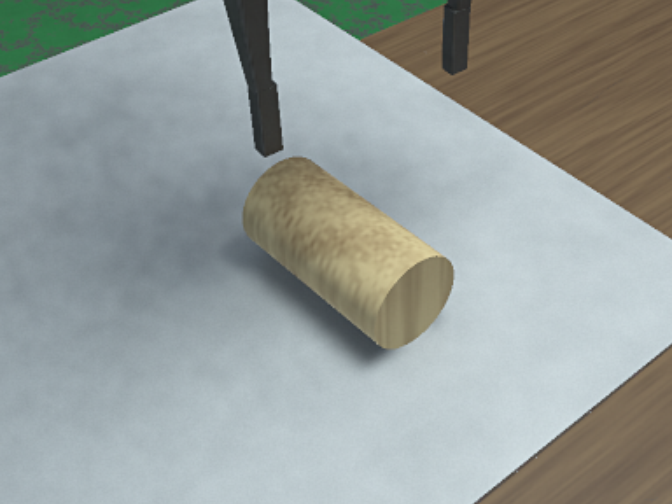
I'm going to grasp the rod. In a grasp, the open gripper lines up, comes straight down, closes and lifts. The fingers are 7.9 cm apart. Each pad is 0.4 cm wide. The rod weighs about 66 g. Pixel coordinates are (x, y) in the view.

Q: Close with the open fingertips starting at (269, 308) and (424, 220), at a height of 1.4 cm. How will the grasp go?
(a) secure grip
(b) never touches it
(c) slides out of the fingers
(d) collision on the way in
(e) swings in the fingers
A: a
